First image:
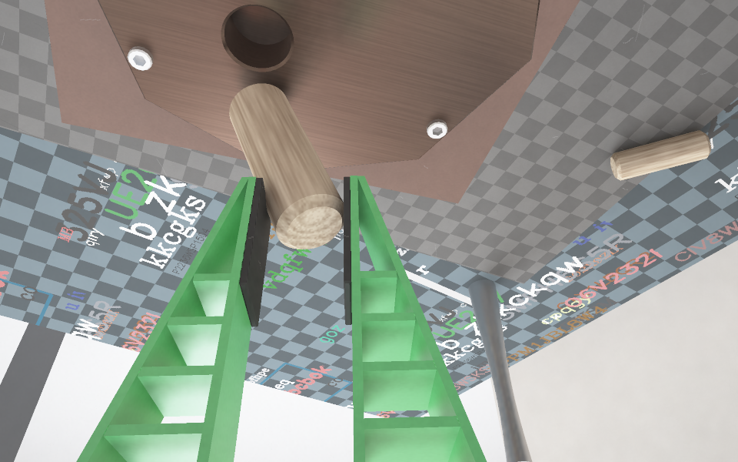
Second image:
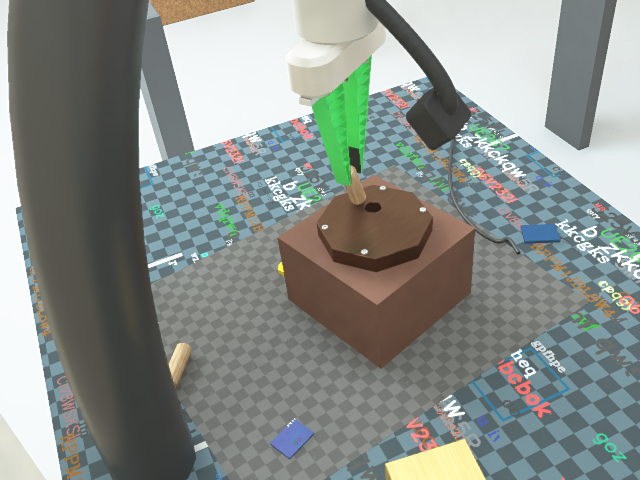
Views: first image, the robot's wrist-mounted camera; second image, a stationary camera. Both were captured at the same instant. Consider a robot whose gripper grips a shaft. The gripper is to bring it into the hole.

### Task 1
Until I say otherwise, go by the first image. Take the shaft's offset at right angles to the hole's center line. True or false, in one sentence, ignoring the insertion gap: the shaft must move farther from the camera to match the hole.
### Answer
False, it must not move farther from the camera.

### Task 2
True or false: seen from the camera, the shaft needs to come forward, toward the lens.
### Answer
True

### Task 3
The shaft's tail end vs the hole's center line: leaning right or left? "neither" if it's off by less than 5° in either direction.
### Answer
right

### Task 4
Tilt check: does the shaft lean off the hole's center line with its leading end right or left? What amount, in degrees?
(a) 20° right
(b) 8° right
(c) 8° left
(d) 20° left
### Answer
d

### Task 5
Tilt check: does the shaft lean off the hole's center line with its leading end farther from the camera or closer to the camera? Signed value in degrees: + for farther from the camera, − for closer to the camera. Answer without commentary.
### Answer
7

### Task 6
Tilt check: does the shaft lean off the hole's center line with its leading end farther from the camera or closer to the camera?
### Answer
farther
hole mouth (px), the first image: (257, 39)
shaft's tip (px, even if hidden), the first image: (257, 106)
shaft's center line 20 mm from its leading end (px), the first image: (278, 151)
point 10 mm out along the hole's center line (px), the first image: (253, 61)
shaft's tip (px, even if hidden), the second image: (358, 198)
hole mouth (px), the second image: (373, 207)
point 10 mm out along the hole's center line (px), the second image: (372, 198)
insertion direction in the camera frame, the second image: [0.10, 0.75, 0.66]
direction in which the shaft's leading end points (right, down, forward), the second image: [0.27, 0.49, 0.83]
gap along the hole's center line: 4 mm
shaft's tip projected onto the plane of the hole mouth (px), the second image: (358, 201)
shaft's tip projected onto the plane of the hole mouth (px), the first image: (259, 99)

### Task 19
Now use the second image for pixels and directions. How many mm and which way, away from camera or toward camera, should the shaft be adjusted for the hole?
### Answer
10 mm toward the camera.

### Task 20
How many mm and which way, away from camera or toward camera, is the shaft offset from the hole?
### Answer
10 mm away from the camera.
